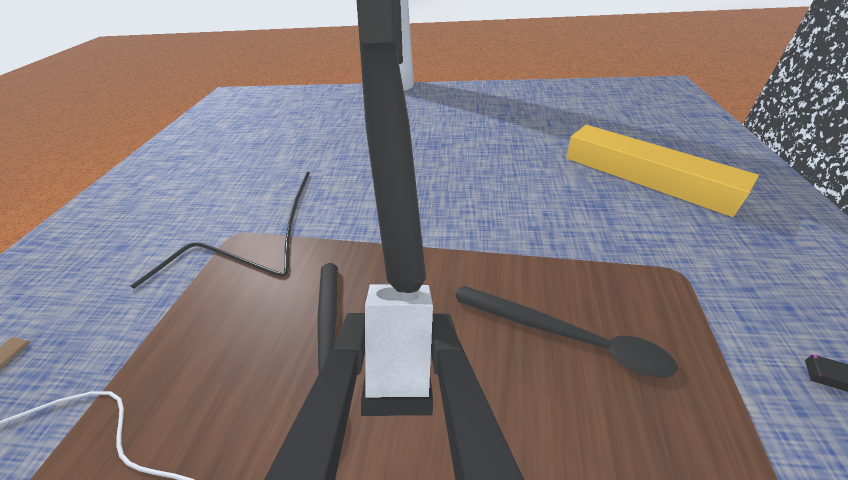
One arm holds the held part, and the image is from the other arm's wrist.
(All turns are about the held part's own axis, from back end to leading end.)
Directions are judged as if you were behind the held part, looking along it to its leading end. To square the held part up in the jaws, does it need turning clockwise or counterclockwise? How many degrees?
Counterclockwise, 23°
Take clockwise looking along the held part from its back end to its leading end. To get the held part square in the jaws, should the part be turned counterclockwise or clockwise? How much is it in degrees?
Counterclockwise, 23°
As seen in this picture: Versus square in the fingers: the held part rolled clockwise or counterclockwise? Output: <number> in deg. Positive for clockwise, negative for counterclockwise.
23
